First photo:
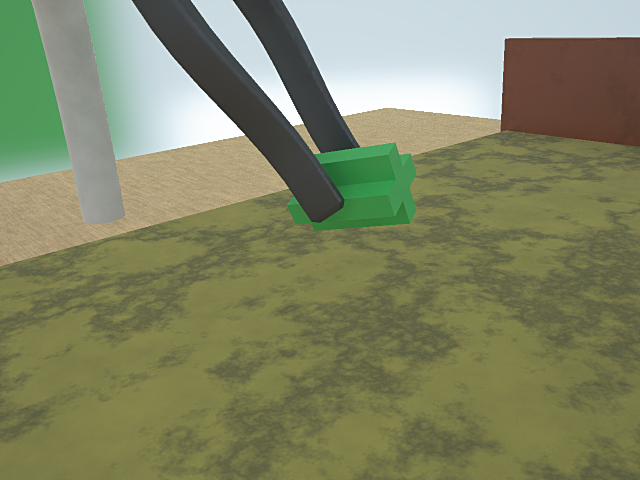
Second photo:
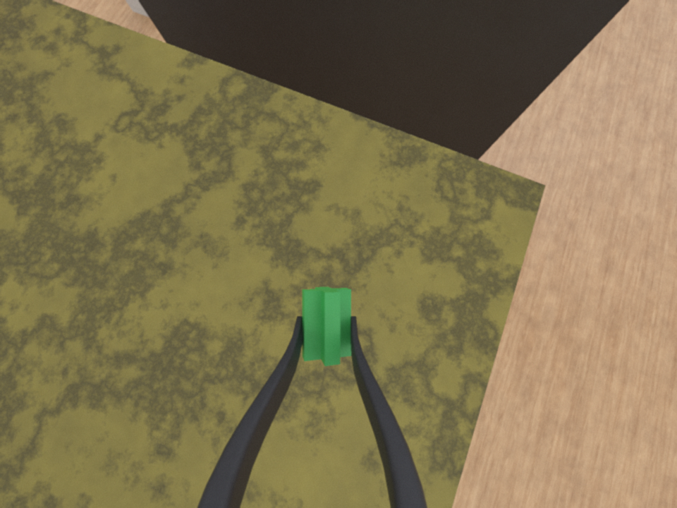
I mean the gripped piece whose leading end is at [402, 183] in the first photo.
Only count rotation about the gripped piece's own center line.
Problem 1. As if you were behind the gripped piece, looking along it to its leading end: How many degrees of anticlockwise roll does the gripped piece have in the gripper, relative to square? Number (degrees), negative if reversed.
-16
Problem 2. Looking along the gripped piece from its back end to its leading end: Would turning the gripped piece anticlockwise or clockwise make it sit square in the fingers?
Anticlockwise
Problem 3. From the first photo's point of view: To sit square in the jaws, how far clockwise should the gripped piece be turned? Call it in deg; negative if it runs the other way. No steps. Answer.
16
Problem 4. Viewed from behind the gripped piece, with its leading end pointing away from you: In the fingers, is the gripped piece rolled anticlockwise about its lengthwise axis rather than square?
No
